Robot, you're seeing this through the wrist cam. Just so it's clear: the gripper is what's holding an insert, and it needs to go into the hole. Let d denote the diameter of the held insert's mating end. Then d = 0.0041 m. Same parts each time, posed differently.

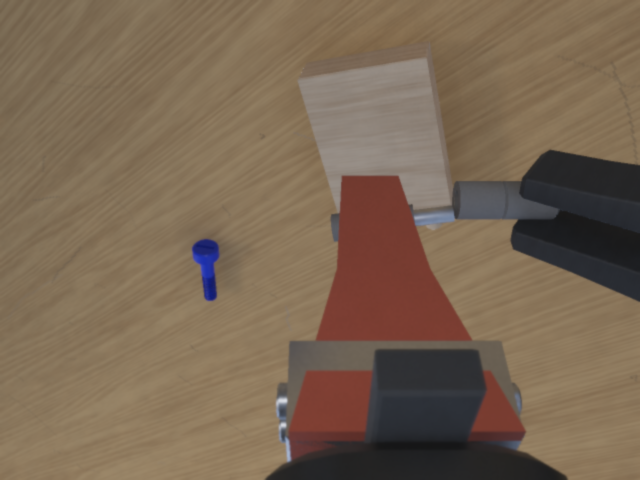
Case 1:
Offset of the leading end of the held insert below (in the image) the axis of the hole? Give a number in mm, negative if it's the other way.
3.2

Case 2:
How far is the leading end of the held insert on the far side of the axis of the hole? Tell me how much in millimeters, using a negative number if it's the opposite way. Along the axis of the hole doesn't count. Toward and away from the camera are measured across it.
0.7
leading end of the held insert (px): [453, 213]
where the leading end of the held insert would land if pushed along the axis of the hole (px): [455, 213]

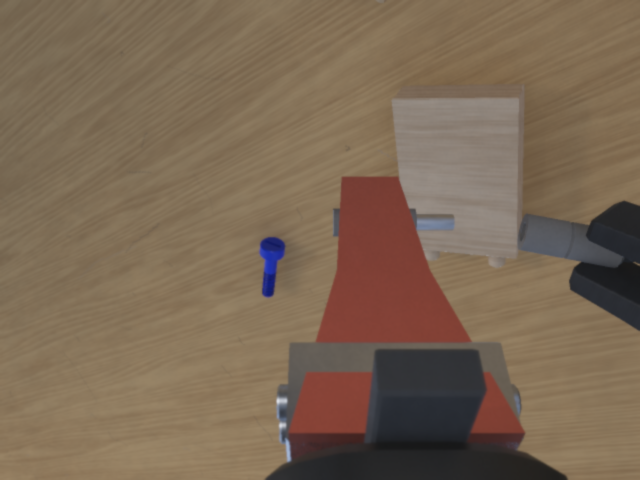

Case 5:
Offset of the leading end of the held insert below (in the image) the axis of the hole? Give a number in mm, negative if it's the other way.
0.9

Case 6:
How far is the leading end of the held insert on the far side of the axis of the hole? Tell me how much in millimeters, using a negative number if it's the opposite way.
-3.6
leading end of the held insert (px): [452, 222]
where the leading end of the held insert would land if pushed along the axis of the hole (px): [525, 235]

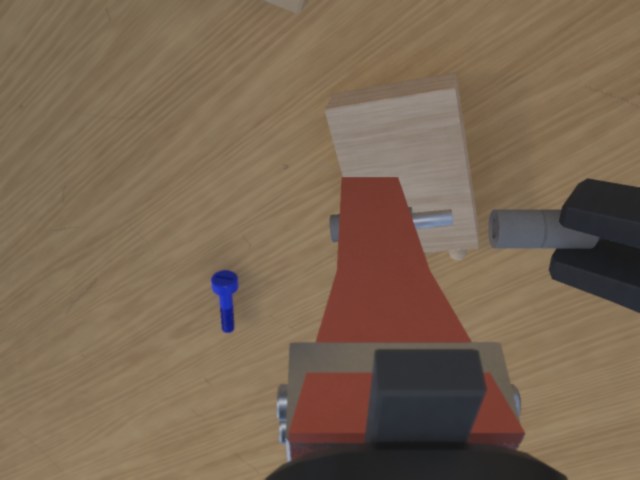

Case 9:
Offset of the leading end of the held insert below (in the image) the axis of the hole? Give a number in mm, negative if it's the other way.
-2.8

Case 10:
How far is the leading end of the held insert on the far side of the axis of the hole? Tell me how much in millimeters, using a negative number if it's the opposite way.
2.2
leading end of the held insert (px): [452, 217]
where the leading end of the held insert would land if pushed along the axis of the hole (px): [491, 217]

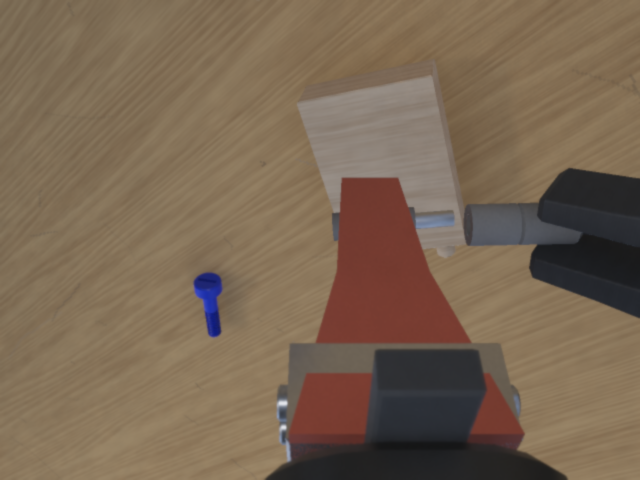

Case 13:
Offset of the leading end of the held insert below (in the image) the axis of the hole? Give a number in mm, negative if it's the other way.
-1.7

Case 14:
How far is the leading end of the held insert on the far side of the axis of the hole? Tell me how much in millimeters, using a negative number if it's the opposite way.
15.0
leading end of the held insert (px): [453, 218]
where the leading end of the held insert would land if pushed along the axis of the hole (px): [454, 218]

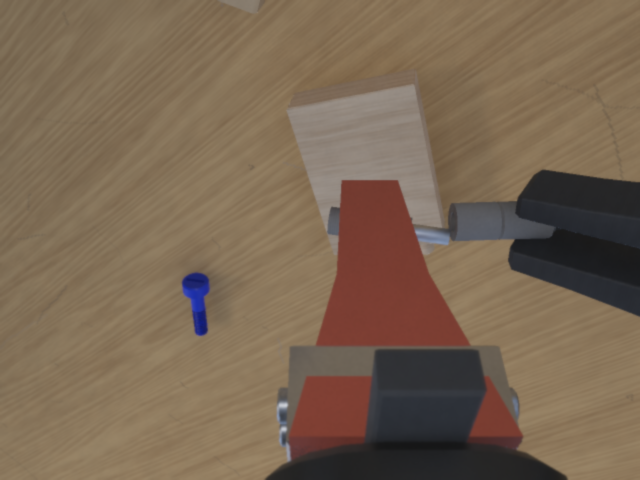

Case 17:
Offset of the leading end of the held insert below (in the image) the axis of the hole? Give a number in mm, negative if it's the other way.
3.7

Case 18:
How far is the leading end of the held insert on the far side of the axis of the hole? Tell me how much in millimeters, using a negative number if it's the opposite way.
1.9
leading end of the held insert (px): [448, 237]
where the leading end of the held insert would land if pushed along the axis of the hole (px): [451, 237]
